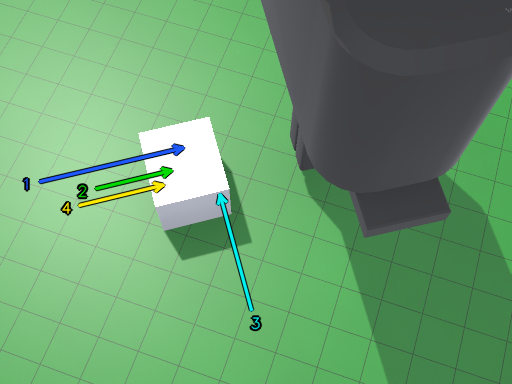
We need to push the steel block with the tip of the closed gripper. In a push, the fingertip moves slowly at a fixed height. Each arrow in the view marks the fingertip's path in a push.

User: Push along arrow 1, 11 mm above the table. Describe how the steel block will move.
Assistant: It slides, and turns clockwise by about 30° (seen from above).

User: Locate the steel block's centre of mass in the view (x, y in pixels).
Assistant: [186, 174]
